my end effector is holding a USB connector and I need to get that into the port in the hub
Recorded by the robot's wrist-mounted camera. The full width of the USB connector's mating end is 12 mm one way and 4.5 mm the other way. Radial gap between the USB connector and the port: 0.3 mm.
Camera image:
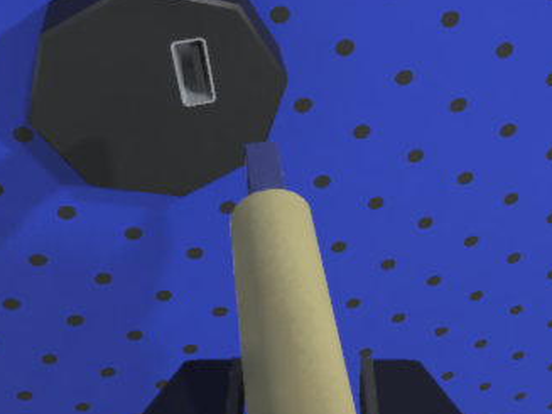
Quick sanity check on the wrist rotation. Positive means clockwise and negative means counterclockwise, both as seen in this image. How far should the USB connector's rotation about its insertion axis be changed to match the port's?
-4.2°
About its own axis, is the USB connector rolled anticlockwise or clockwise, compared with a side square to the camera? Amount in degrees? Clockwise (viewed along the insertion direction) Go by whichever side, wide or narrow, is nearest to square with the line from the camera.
clockwise, 4.4°
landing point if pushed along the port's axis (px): (240, 66)
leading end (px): (261, 174)
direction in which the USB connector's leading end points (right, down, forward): [-0.15, -0.54, 0.83]
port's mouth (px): (193, 72)
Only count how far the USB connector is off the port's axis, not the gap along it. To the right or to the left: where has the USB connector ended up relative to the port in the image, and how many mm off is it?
To the right, 8 mm
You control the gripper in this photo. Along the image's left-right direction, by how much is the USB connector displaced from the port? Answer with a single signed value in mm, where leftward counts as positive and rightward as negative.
-8 mm
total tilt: 1.5°
